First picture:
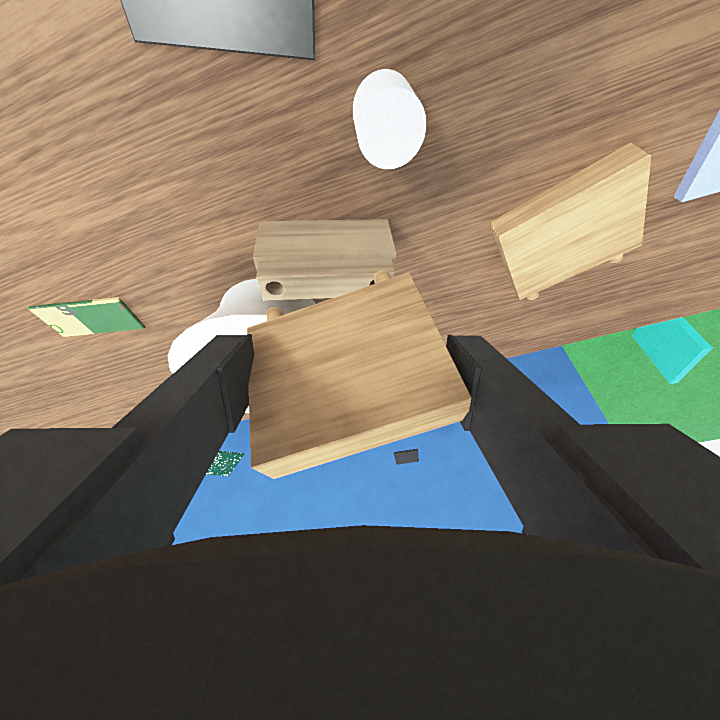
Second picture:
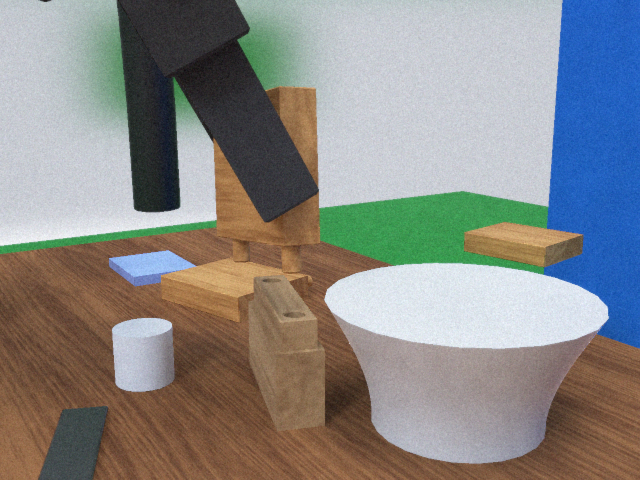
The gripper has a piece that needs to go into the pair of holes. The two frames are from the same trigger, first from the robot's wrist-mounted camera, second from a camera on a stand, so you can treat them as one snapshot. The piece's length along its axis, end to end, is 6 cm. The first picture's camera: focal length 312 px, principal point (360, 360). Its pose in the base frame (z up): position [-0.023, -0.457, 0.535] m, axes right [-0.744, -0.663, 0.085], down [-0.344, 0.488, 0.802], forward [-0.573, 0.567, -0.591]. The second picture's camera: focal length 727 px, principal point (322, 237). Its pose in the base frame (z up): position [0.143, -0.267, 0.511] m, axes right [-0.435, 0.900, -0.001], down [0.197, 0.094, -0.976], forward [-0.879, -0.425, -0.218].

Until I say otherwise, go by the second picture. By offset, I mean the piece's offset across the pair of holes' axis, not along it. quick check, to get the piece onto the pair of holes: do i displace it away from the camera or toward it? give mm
away from the camera, 1.0 mm
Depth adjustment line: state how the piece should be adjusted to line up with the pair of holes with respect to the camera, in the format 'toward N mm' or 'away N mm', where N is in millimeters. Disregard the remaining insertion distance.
away 1.0 mm
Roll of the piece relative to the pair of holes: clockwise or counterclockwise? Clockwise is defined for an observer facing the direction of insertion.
Counterclockwise
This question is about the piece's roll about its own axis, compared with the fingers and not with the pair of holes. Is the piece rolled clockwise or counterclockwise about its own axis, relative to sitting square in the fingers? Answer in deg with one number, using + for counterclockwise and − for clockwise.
+15
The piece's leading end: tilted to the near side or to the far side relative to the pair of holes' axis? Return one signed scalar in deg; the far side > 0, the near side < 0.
-8
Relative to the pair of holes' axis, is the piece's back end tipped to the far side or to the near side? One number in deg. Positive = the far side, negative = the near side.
+8
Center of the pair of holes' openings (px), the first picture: (327, 287)
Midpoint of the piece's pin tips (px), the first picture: (327, 294)
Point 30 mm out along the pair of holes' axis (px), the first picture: (329, 343)
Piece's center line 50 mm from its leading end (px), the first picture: (356, 411)
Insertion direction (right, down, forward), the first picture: [-0.08, -0.80, 0.59]
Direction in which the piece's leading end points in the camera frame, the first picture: [-0.23, -0.79, 0.57]
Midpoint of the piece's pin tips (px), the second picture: (265, 266)
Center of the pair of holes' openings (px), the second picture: (282, 295)
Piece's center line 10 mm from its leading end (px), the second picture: (264, 238)
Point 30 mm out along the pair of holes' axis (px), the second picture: (281, 213)
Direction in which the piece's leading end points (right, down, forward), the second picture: [0.03, 1.00, 0.08]
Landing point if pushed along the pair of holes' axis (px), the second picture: (265, 296)
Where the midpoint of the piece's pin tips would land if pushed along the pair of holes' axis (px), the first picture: (326, 275)
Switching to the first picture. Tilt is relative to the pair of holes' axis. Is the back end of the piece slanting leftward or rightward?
It slants rightward.
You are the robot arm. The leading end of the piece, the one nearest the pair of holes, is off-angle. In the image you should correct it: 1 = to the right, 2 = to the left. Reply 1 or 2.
1
